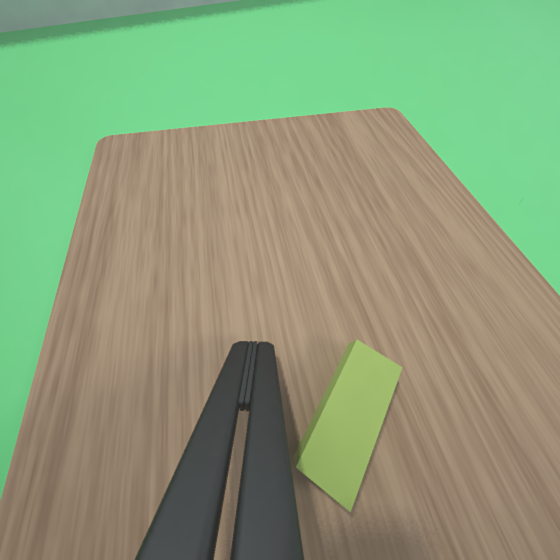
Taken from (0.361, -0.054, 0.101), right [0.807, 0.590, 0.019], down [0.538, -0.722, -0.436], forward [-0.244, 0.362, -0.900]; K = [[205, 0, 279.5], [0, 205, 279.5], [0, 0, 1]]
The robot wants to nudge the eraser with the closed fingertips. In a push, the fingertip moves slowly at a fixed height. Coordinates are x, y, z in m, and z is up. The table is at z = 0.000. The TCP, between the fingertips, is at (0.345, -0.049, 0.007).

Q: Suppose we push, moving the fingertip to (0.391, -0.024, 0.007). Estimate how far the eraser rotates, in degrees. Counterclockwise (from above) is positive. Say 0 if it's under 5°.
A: -40

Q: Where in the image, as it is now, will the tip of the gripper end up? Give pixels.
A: (373, 363)

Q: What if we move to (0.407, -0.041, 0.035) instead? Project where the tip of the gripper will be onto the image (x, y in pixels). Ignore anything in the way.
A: (446, 449)

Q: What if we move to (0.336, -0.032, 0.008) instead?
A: (260, 303)

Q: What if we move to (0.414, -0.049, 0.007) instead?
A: (403, 463)
